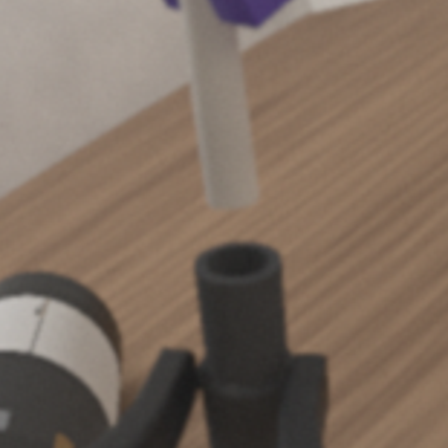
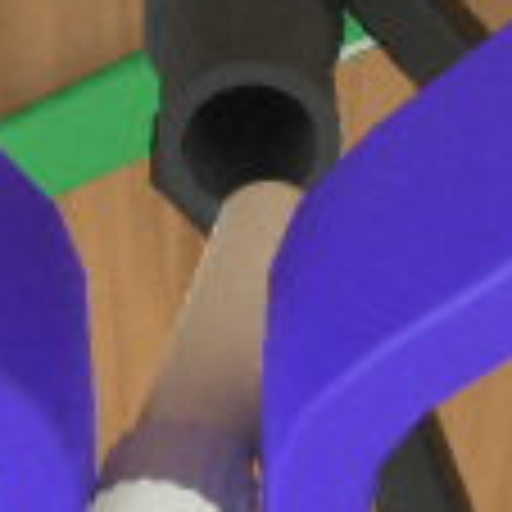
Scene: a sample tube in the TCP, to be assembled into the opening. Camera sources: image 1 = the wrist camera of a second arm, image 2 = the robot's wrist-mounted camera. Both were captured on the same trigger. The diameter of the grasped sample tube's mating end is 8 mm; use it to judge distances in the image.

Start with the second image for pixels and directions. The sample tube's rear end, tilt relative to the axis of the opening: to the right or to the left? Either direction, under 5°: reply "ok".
left
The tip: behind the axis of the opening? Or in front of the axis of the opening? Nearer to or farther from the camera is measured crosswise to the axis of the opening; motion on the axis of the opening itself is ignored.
behind
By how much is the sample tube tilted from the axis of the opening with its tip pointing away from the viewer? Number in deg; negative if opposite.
+4
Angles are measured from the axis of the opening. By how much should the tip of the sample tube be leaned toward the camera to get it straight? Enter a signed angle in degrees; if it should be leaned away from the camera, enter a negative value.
4°
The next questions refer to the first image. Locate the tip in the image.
(234, 203)
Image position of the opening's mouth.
(237, 261)
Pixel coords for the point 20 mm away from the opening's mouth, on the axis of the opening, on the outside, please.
(228, 143)
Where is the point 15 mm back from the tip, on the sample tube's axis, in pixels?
(220, 106)
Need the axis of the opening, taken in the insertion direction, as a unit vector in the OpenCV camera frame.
[-0.01, 0.93, 0.36]
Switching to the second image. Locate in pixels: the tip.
(272, 226)
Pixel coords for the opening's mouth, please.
(249, 146)
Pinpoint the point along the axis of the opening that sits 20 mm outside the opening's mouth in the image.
(257, 284)
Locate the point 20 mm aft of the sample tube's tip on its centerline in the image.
(224, 362)
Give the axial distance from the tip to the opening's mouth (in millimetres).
10.8
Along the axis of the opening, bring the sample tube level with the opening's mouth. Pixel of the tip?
(268, 154)
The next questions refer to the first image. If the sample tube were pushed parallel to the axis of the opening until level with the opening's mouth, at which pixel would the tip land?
(239, 265)
